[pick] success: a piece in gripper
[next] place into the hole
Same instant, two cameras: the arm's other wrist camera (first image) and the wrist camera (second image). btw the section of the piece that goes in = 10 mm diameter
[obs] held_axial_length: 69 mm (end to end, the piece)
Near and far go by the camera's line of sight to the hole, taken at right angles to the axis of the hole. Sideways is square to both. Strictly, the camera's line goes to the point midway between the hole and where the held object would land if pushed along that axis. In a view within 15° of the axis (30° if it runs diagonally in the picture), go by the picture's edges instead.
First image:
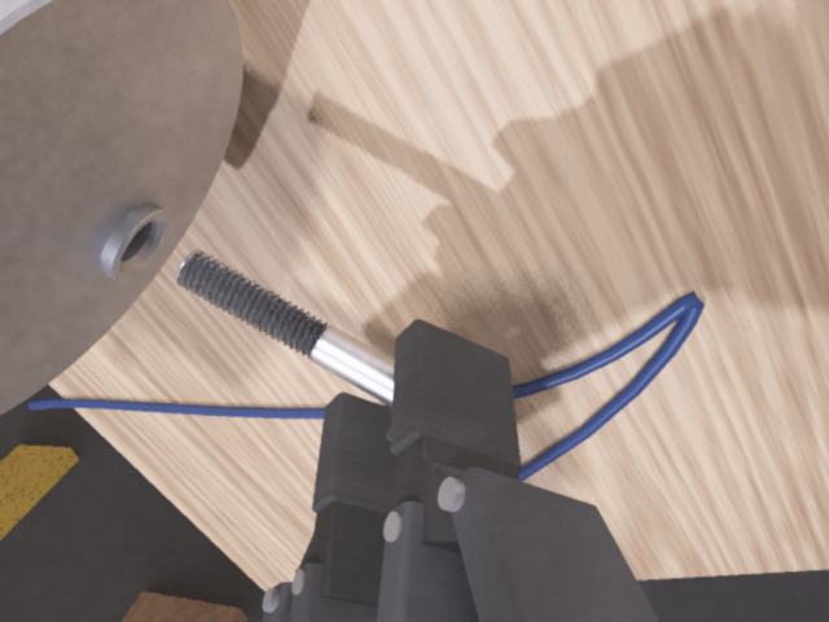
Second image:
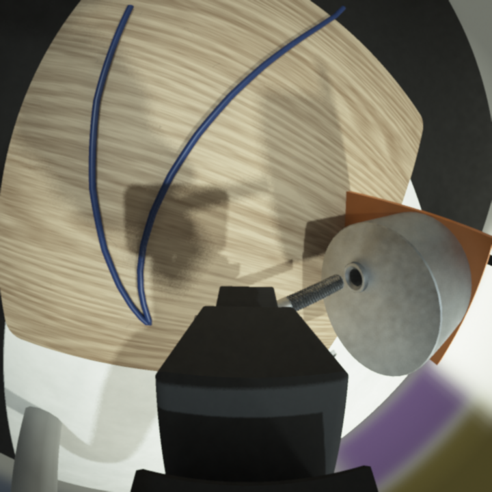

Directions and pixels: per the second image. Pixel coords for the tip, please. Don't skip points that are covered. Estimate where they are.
(338, 281)
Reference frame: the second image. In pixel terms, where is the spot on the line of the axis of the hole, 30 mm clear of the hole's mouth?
(313, 294)
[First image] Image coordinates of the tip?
(188, 266)
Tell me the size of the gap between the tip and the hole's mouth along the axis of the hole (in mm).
10.3 mm
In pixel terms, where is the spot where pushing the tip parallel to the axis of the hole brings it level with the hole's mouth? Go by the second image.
(351, 276)
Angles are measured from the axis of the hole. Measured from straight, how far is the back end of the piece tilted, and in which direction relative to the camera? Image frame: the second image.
2°, away from the camera
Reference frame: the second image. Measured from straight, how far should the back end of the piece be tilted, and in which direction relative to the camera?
2°, toward the camera
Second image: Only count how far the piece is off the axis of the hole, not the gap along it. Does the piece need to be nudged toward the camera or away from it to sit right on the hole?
Toward it
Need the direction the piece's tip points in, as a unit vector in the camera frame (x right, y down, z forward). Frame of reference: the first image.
[-0.87, -0.50, -0.02]
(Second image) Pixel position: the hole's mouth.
(353, 278)
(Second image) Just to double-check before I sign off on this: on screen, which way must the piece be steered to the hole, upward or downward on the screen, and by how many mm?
Downward, 1.6 mm
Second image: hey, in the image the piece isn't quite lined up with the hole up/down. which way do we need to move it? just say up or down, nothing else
down
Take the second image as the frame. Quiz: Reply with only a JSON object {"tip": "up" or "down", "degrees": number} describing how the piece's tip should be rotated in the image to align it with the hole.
{"tip": "down", "degrees": 4}
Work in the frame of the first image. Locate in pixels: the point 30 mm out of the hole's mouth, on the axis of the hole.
(258, 317)
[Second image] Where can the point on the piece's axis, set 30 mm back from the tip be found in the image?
(296, 301)
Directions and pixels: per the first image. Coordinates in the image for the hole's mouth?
(143, 245)
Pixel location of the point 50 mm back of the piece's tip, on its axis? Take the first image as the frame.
(377, 374)
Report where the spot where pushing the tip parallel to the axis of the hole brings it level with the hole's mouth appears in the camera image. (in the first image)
(149, 241)
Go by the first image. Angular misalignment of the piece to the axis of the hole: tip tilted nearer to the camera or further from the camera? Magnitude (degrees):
further, 4 degrees
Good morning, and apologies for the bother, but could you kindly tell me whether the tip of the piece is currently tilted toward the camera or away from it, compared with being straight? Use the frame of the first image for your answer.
Away
